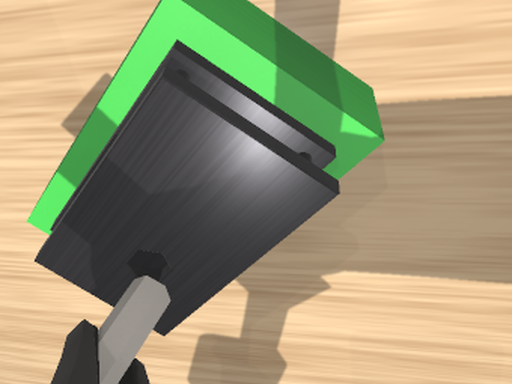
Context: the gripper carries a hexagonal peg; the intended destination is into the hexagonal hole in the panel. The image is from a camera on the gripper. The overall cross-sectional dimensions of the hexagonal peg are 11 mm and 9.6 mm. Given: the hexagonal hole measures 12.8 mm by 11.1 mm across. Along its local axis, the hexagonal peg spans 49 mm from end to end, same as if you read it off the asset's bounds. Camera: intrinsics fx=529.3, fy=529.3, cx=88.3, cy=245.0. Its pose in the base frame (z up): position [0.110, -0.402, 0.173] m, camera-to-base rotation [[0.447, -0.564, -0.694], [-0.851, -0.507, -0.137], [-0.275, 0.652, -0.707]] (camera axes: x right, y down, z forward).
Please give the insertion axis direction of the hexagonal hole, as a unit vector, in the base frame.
[0.00, 0.00, -1.00]
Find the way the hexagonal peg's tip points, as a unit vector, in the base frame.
[0.25, -0.20, -0.95]
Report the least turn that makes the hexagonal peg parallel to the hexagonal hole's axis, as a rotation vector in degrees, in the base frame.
[11, 14, 0]
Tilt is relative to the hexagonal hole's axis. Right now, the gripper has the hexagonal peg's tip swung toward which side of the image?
Right
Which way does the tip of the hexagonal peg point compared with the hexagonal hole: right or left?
Right
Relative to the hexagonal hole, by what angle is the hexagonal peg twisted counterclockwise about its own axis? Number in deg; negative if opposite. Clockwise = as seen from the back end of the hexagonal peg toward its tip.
-12
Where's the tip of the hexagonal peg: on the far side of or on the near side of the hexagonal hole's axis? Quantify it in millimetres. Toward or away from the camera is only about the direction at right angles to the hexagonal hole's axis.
Near side, 3.7 mm
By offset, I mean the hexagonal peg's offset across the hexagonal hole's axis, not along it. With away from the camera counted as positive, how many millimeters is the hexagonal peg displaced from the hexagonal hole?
-3.7 mm
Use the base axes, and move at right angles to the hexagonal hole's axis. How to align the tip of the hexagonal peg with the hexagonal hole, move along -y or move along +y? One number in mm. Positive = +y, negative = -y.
1.0
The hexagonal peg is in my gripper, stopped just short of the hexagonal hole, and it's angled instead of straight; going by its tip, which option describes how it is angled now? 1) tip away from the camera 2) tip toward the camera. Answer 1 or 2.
2
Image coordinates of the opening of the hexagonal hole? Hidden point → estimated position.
(148, 266)
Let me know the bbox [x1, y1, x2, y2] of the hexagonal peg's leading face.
[134, 275, 170, 303]
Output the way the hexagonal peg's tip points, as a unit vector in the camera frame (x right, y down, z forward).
[0.54, -0.66, 0.53]
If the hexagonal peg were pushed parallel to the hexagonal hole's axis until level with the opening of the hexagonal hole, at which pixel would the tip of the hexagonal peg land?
(160, 260)
